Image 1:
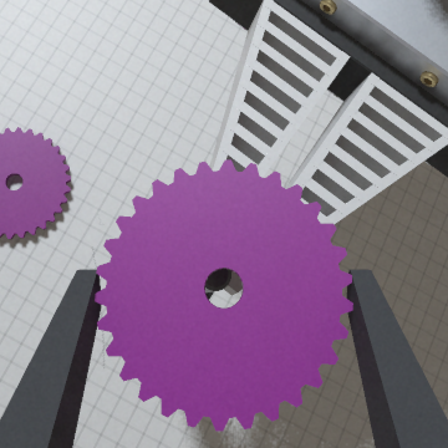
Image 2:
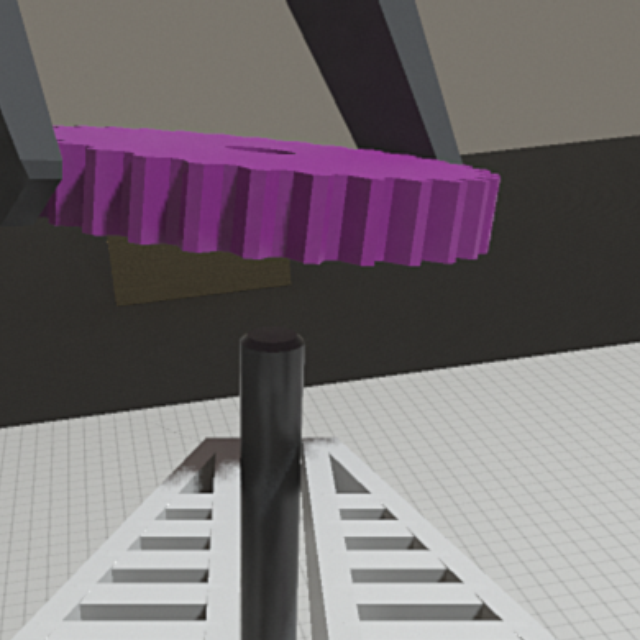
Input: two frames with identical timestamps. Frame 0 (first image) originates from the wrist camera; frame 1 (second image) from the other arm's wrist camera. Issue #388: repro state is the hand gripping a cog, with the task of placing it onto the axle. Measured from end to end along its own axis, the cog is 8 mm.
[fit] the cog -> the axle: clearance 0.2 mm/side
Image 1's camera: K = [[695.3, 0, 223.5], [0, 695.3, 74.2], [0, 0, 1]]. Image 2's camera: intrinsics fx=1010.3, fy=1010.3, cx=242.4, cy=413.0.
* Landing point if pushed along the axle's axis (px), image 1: (216, 289)
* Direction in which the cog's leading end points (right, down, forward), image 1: [0.00, 0.30, 0.95]
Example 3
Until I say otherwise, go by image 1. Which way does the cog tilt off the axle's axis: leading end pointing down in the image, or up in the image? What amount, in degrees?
Up, 1°
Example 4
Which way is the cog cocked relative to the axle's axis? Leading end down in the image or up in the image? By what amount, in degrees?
Up, 1°
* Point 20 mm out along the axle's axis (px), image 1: (227, 270)
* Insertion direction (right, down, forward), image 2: [0.00, 0.92, 0.40]
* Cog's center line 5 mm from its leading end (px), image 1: (223, 288)
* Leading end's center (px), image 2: (253, 220)
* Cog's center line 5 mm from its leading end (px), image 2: (258, 174)
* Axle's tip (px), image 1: (216, 274)
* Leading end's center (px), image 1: (223, 288)
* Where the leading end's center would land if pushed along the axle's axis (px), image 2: (253, 327)
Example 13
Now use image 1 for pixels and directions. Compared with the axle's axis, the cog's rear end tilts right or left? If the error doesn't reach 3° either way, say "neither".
Left
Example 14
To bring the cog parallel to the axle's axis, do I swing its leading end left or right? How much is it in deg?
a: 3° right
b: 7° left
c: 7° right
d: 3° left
b
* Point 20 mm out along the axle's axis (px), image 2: (274, 157)
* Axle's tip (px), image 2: (272, 334)
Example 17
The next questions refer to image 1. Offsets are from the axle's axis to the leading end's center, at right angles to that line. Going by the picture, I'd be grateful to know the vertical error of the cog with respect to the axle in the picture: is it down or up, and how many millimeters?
Down, 3.4 mm
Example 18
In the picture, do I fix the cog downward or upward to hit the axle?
Fix it upward in the picture.
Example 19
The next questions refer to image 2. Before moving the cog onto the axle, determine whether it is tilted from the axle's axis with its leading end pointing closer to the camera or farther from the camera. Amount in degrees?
Closer, 5°
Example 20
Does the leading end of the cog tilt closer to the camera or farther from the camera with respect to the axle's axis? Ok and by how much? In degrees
Closer, 5°
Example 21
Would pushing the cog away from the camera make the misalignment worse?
Yes
